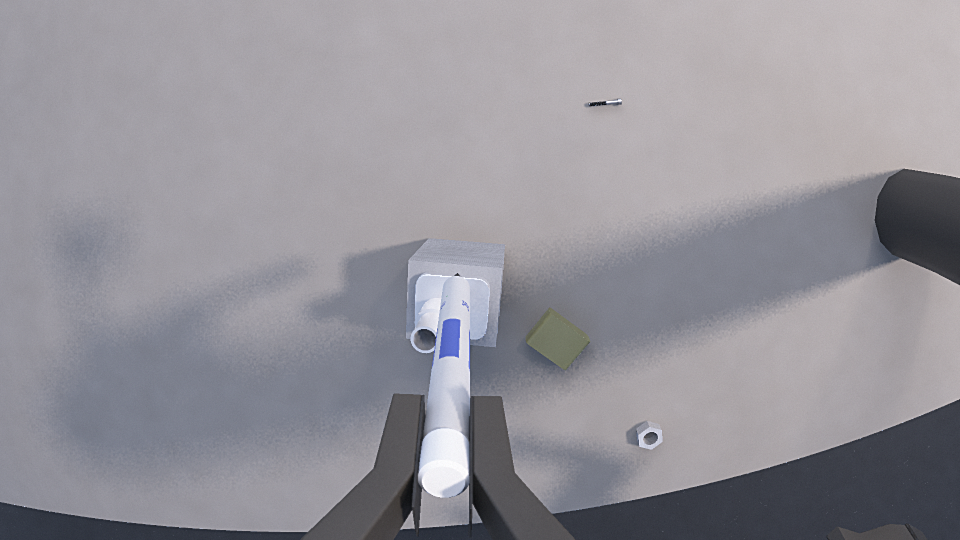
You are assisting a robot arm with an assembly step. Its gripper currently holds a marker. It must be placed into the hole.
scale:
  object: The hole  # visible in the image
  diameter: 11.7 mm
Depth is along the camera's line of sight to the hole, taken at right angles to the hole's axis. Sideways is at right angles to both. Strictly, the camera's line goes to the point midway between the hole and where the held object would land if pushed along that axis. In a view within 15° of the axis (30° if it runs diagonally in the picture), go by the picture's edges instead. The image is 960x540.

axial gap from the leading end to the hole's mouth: 17.6 mm
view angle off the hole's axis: 24 deg
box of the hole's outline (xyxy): [413, 328, 436, 350]
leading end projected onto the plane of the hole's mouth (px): (461, 265)
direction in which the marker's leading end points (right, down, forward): [-0.02, -0.32, 0.95]
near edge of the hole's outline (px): (429, 330)
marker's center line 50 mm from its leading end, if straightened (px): (441, 308)
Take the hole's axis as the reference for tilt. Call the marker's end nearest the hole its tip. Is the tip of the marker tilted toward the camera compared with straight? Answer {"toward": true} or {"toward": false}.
{"toward": true}
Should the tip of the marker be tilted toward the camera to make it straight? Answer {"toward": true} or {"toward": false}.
{"toward": false}
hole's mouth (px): (424, 339)
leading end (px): (457, 274)
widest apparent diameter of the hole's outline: 23 px
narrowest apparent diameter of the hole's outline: 21 px
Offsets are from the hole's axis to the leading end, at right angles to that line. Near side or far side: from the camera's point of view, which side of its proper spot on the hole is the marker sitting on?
Near side
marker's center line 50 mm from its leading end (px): (454, 321)
